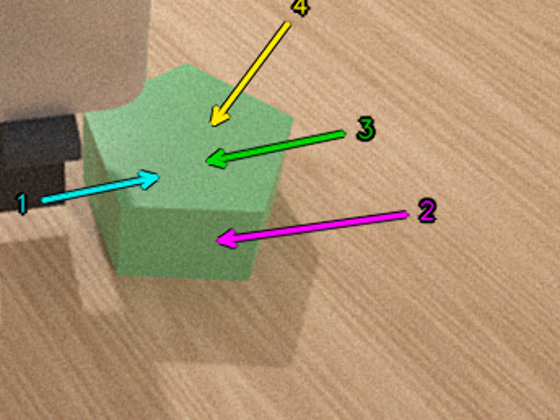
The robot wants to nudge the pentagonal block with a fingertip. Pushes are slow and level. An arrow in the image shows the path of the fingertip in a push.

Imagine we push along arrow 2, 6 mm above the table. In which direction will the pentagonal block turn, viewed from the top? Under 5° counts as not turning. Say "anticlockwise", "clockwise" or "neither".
clockwise
